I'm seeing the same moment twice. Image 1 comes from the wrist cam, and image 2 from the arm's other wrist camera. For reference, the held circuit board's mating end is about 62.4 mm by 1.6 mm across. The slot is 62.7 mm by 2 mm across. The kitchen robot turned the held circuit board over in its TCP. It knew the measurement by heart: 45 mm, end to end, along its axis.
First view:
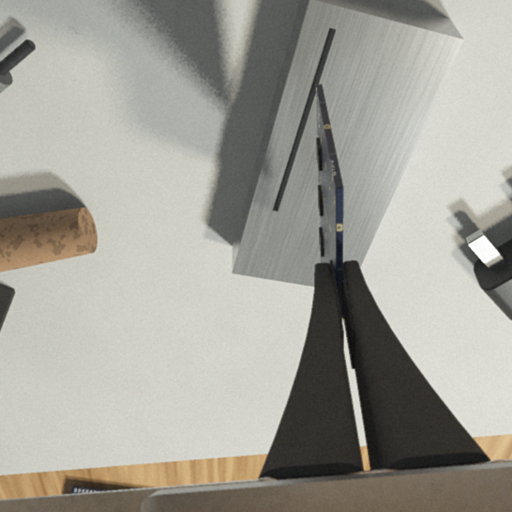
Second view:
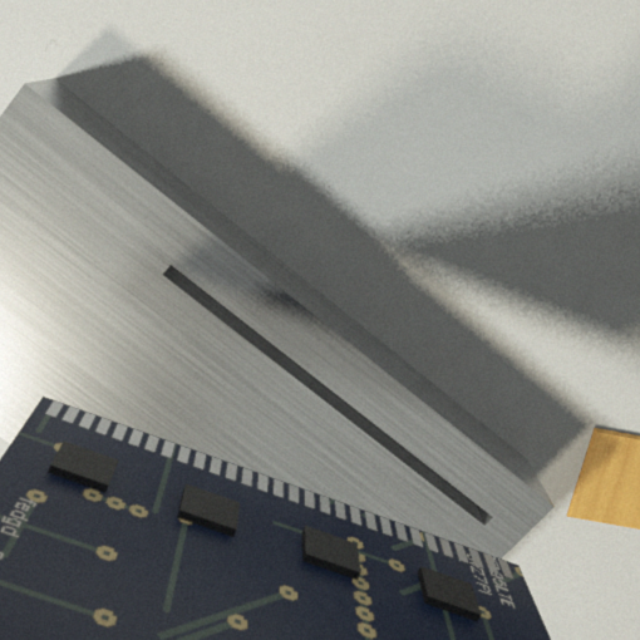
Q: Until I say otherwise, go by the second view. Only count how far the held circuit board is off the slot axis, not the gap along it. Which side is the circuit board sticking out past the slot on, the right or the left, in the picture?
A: left
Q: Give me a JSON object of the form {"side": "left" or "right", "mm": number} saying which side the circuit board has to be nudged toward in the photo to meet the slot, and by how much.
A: {"side": "right", "mm": 7.2}
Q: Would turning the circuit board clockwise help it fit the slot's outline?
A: Yes.
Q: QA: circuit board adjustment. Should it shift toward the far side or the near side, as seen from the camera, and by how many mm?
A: Near side, 0.9 mm
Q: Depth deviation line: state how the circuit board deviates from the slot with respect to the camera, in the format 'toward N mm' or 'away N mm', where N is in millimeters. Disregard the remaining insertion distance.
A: away 0.9 mm
